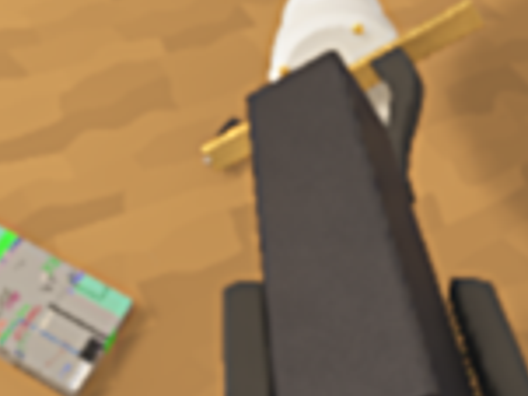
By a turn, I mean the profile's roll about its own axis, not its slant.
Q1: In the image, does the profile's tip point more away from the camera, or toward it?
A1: away
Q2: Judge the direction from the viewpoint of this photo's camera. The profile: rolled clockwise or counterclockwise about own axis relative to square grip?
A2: counterclockwise
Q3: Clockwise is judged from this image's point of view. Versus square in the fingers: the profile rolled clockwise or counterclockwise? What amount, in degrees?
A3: counterclockwise, 32 deg
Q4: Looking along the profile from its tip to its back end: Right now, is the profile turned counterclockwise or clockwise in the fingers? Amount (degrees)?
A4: clockwise, 32 deg
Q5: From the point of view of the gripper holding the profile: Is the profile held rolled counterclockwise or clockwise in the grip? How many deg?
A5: counterclockwise, 32 deg
